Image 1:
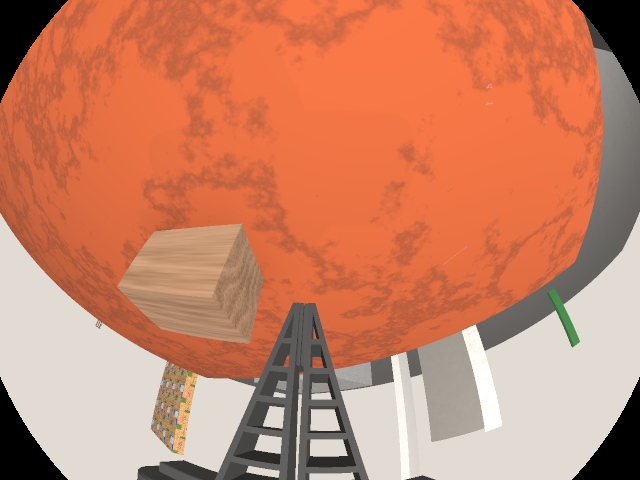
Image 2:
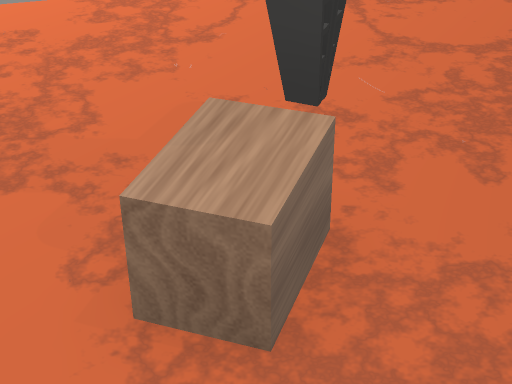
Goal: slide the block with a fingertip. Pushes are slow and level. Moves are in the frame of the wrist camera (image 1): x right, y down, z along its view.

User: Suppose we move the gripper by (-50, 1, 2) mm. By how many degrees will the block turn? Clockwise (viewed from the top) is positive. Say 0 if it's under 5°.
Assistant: 0
